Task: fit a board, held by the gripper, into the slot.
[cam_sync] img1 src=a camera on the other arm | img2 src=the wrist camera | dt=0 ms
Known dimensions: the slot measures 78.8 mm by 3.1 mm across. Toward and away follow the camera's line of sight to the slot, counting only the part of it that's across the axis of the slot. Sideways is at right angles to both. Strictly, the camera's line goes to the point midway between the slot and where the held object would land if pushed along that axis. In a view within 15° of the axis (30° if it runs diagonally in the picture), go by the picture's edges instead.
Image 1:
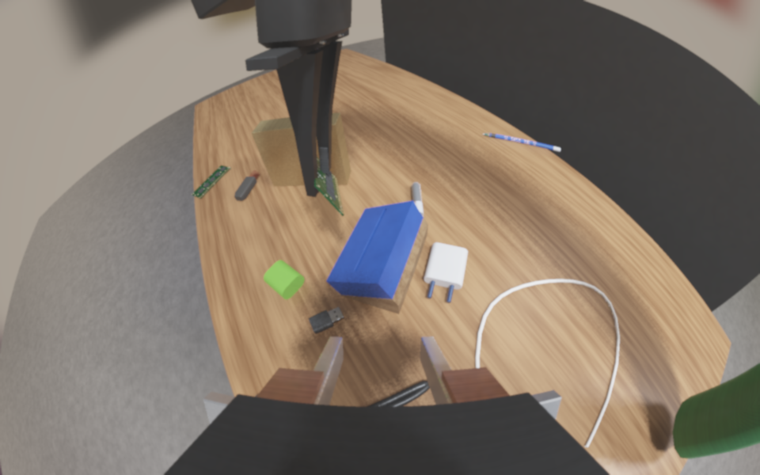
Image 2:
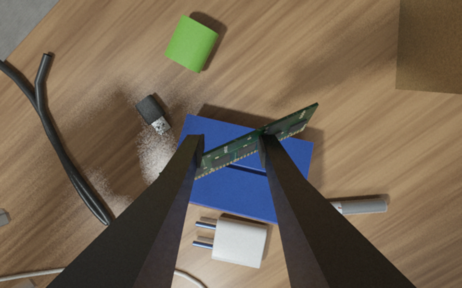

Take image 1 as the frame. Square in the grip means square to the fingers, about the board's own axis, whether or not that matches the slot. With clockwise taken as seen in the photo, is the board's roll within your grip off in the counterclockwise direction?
Yes
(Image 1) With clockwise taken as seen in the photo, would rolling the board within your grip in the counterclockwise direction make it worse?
Yes
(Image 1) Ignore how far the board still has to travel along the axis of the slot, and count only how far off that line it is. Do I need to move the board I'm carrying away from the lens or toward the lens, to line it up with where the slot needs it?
I need to move it away from the lens.
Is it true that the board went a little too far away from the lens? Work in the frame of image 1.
No
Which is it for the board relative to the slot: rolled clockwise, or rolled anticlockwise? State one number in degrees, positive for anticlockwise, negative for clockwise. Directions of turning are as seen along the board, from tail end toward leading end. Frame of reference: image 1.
39
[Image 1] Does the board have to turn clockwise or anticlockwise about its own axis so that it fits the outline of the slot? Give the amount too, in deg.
39° clockwise
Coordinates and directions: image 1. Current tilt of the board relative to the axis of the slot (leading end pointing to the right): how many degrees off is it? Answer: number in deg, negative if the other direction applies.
3
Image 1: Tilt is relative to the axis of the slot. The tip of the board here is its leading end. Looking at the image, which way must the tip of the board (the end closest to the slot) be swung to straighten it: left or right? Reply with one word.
left
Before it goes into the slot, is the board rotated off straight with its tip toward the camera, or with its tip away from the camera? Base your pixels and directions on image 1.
It's rotated with its tip toward the camera.
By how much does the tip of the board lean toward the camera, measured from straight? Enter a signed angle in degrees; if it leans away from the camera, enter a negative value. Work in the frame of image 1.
3°
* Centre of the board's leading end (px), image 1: [339, 195]
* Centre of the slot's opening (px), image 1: [371, 237]
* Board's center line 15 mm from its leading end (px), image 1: [327, 182]
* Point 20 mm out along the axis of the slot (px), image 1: [360, 223]
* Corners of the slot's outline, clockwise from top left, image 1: [384, 208], [386, 208], [356, 270], [354, 270]
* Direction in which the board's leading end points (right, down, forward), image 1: [0.57, 0.63, 0.54]
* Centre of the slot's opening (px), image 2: [244, 168]
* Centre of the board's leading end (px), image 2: [239, 158]
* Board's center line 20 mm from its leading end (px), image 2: [241, 145]
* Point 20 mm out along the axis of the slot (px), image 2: [245, 163]
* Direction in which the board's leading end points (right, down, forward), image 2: [-0.01, 0.34, 0.94]
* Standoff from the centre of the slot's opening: 57.9 mm
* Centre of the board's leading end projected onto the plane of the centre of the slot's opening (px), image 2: [237, 175]
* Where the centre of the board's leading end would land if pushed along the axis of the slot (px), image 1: [374, 240]
